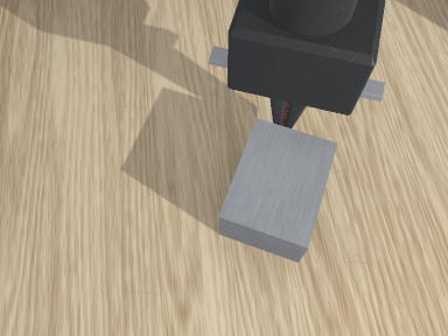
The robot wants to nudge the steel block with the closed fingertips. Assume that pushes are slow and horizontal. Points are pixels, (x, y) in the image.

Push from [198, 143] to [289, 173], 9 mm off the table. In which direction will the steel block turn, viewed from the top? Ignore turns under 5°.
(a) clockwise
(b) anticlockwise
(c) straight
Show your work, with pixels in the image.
In the image, it goes mostly right.
The center of mass is at [277, 189]. Projected to the push's height, it's at [275, 195].
The push's line passes above the center of mass.
Pushing right, above the center of mass, turns it clockwise.
Answer: a
